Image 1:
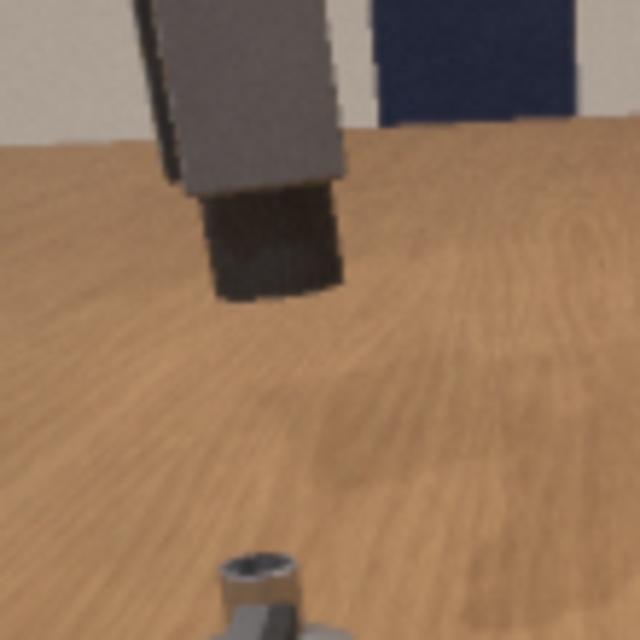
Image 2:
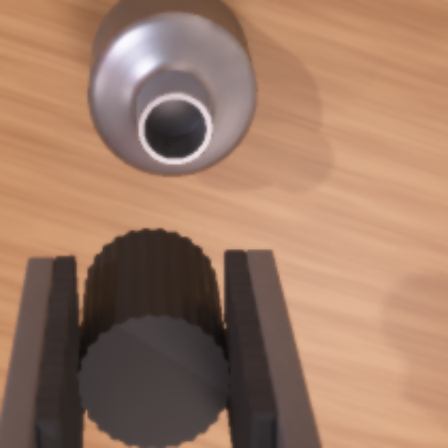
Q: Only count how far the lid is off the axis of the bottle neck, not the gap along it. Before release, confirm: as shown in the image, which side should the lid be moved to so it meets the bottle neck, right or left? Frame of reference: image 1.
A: Left
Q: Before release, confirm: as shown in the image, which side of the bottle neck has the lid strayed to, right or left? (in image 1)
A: Right
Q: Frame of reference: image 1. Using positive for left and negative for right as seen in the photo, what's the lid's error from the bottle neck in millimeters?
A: -7.3 mm
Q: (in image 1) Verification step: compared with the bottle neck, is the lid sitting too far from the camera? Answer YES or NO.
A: NO
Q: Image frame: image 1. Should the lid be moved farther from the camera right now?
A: Yes
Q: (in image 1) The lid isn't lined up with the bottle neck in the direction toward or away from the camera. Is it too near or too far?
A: Too near
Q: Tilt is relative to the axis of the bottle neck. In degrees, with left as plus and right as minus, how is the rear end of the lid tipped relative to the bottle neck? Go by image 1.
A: +3°
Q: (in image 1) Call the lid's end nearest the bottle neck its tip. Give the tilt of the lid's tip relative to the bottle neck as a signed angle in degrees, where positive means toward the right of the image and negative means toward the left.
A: +3°
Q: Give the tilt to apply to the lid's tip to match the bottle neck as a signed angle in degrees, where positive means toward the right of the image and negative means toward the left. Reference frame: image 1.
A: -3°
